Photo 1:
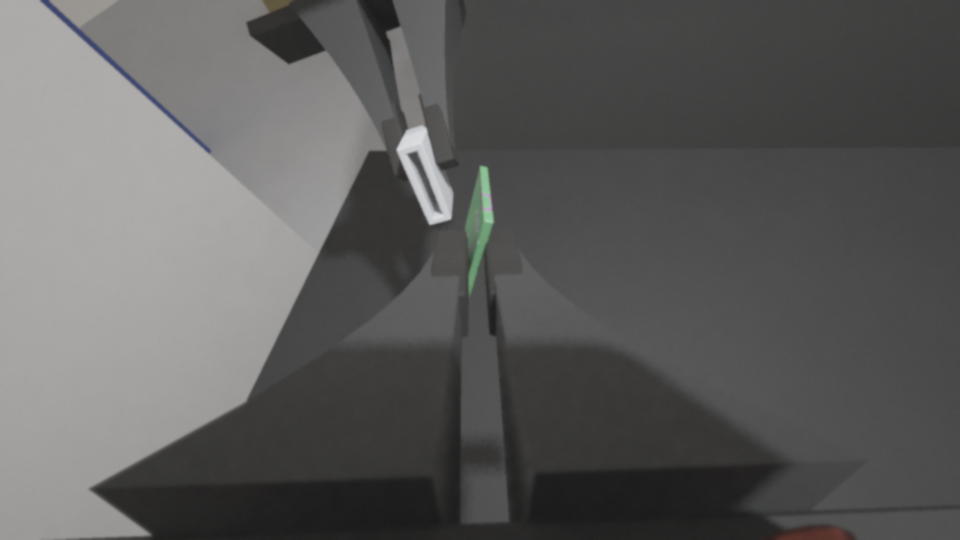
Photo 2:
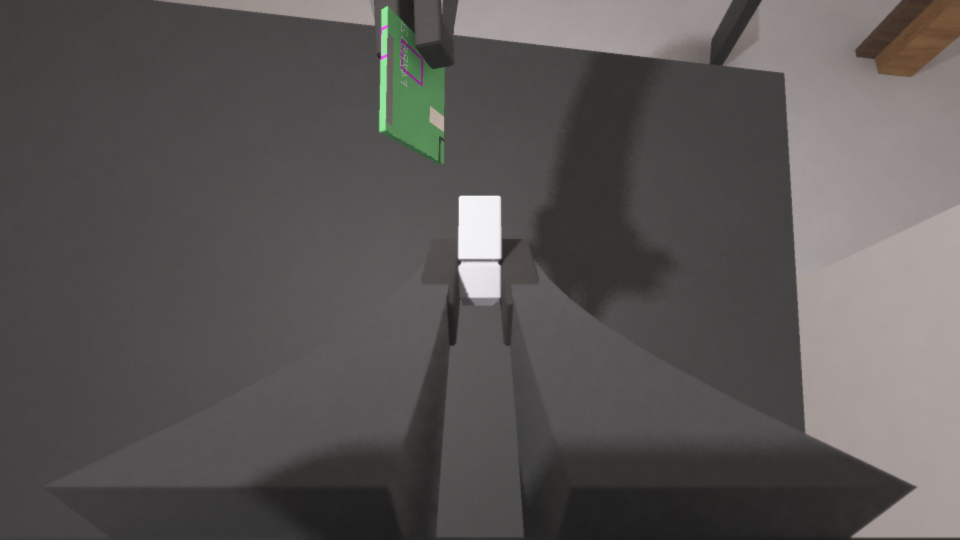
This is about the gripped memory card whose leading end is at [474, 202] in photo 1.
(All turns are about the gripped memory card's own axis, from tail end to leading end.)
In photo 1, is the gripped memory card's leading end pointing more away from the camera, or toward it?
away
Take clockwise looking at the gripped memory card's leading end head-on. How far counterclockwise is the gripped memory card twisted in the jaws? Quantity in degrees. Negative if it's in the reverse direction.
+15
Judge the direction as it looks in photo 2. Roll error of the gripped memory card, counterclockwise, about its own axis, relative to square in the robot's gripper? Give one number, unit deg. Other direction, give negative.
+15
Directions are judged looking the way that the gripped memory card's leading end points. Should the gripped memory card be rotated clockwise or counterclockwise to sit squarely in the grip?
counterclockwise
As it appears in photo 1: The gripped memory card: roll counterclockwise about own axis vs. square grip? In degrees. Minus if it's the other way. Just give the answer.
-15
